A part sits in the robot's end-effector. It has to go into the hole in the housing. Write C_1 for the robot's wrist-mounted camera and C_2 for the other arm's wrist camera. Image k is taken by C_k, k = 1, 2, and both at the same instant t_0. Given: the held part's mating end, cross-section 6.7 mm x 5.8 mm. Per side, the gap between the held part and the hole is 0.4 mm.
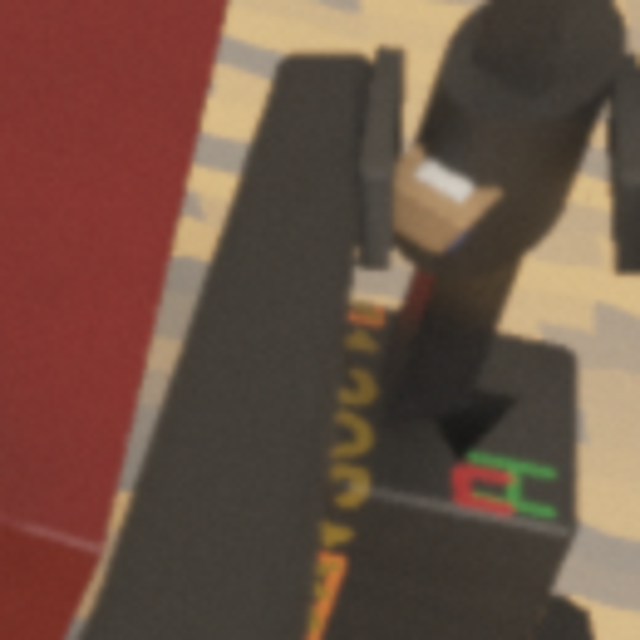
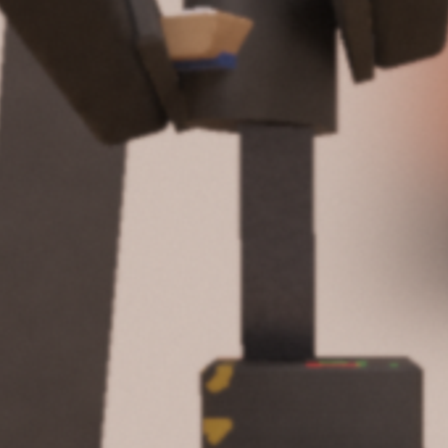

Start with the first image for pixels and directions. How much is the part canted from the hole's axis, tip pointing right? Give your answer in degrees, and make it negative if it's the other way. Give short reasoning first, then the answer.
Tip at (409, 399)
30 mm back along its center line: (538, 43)
If it were straight, that would be at (538, 43)
The difference has a component of 0.0 px right
At about 16.96 px/mm, that's 0.0 / 16.96 = 0.0 mm
Its back end leans asin(0.0 / 30) = 0° that way
=> 0
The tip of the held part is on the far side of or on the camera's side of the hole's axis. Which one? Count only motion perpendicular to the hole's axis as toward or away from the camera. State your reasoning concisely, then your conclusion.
The first image: tip at (409, 399), hole at (461, 410)
The second image: tip at (266, 359), hole at (311, 360)
Let g be the gap along the axis, d the offset away from the first image's camera, and s the offset to the right in the first image
s ≈ -3.4 mm
In the first image it looks -0.5 mm out along the axis: 0.74 g + 0.68 d + 0.01 s = -0.5
In the second image it looks 0.1 mm out along the axis: 1.0 g + 0.04 d - 0.01 s = 0.1
Solving: g = 0.1 mm, d = -0.8 mm
=> Camera's side
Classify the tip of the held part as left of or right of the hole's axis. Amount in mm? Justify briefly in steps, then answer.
Tip at (409, 399), hole at (461, 410)
Gap along the axis ≈ 0.2 mm
Pushed straight in, it lands at (409, 400)
Its miss has a component of 51.9 px left
Scale that way ≈ 15.41 px/mm
Offset = 51.9 / 15.41 = 3.4 mm
=> Left, 3.4 mm
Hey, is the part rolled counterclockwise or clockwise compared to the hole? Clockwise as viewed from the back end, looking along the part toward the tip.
Clockwise
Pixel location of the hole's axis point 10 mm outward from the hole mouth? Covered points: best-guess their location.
(502, 299)
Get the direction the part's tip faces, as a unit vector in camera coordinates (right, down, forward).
[-0.28, 0.79, 0.55]
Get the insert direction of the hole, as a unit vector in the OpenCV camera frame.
[-0.28, 0.79, 0.55]
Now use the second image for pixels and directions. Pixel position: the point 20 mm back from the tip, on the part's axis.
(263, 94)
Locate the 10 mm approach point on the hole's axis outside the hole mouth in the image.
(310, 229)
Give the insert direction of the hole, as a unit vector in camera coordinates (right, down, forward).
[0.01, 1.00, 0.07]
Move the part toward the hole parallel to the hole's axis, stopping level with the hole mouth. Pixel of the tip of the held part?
(266, 361)
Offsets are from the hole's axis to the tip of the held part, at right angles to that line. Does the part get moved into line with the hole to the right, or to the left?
right
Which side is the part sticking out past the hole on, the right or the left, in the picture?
left
